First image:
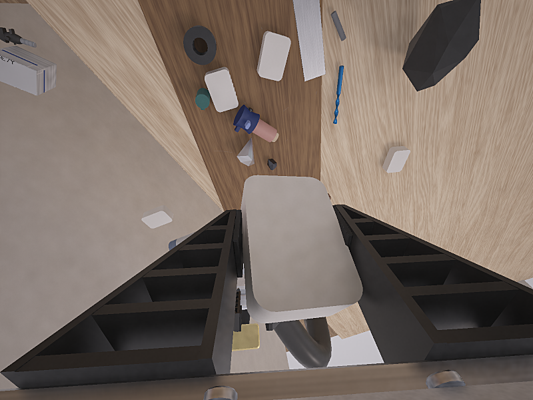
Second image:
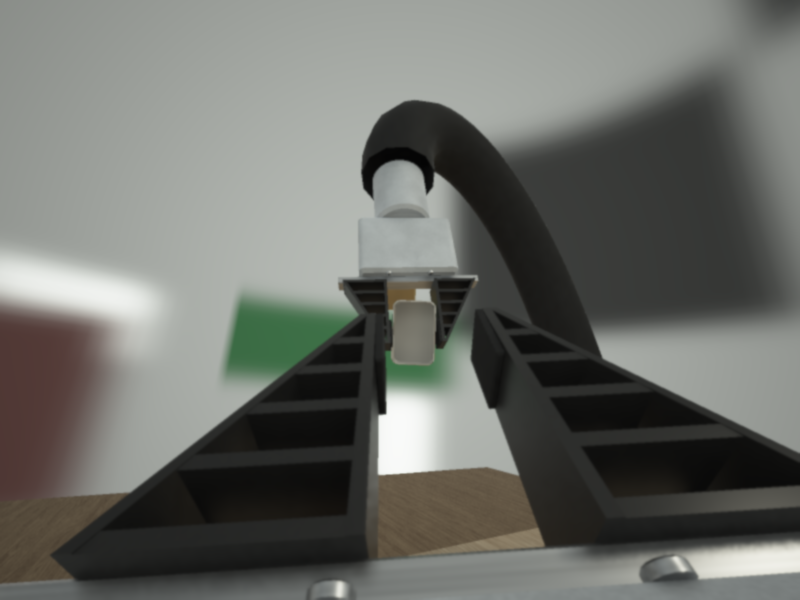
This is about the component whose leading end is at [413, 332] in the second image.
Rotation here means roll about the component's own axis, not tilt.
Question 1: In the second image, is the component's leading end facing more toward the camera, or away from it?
Toward
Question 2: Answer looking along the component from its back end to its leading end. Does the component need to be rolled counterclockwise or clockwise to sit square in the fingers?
Clockwise
